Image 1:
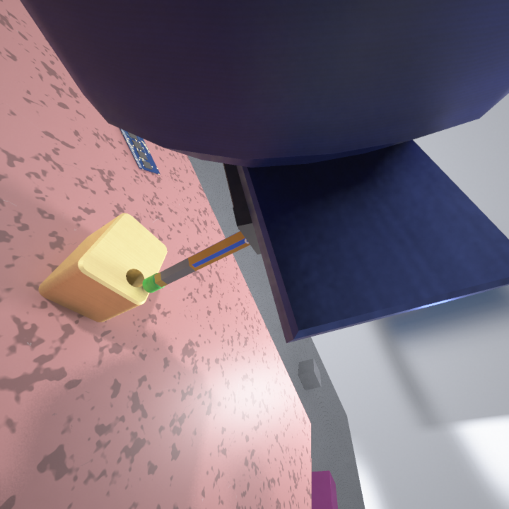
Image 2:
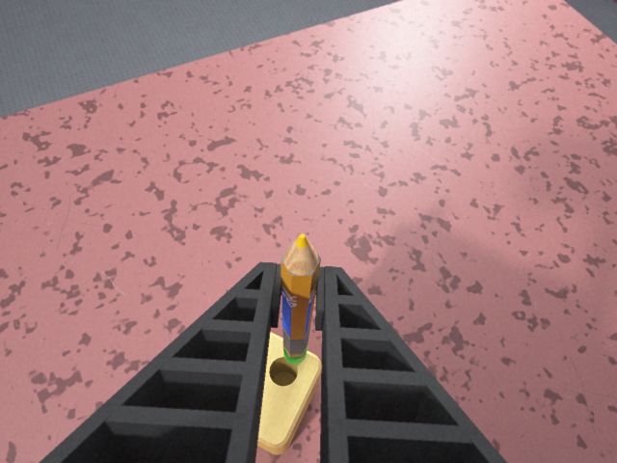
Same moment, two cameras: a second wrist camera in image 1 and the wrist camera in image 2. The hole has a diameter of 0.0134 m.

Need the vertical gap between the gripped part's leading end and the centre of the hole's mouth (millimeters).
2.2 mm
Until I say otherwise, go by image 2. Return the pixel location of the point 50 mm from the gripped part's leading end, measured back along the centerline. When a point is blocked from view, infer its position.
(297, 320)
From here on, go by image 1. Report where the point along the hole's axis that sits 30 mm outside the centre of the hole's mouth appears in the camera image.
(168, 260)
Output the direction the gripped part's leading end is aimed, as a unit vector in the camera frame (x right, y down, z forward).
[-0.86, 0.39, 0.32]
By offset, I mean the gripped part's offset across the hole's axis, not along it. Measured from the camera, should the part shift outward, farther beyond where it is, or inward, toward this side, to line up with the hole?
Inward
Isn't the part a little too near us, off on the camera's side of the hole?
No
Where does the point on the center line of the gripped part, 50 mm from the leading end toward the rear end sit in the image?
(204, 257)
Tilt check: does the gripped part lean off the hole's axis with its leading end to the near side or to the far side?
Far side
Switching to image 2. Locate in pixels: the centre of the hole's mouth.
(283, 371)
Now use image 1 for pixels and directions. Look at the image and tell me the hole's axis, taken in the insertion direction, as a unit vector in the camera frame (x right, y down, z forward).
[-0.87, 0.39, 0.30]
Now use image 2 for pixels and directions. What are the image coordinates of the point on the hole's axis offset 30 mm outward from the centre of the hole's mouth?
(282, 354)
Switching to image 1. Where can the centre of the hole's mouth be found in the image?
(135, 277)
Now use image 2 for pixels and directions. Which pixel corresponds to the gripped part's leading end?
(294, 352)
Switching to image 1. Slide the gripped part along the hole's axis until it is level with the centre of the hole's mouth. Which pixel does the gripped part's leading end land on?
(146, 286)
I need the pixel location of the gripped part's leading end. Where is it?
(148, 285)
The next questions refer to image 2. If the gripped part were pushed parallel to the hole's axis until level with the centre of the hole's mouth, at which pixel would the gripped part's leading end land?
(294, 354)
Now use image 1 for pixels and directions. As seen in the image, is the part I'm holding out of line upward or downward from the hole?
downward
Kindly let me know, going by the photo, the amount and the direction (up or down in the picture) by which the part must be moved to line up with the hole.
Up, 8.8 mm
